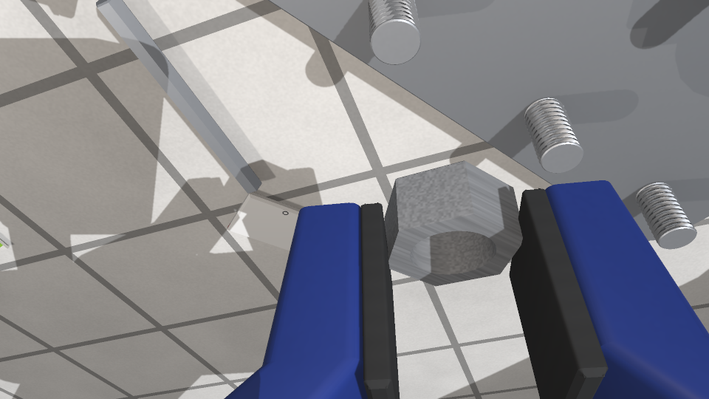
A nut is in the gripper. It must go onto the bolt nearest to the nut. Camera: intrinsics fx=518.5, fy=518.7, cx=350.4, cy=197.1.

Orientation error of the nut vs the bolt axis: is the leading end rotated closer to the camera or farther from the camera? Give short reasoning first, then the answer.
If it were straight, the nut would be seen about 48° from end-on
It's seen about 55° from end-on
Its tail end leans 55 - 48 = 7° farther from the camera, so its leading end points closer to the camera
=> closer

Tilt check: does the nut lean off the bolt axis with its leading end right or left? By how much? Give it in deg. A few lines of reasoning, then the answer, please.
Leading end at (445, 201)
10 mm back along its center line: (456, 281)
If it were straight, that would be at (458, 275)
The difference has a component of 2.7 px left
At about 10.18 px/mm, that's 2.7 / 10.18 = 0.3 mm
Its tail end leans asin(0.3 / 10) = 2° that way, so its leading end points right
=> 2 degrees right

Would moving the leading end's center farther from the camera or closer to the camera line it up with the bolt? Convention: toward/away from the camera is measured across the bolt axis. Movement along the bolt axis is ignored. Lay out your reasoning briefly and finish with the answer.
Leading end at (445, 201), bolt at (395, 43)
Gap along the axis ≈ 30.9 mm
Pushed straight on, it lands at (420, 52)
Its miss has a component of 13.3 px farther from the camera
Scale that way ≈ 5.82 px/mm
Offset = 13.3 / 5.82 = 2.3 mm
=> closer

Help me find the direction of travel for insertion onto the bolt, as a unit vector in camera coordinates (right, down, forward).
[0.00, -0.73, 0.68]

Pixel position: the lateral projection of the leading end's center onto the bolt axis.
(412, 192)
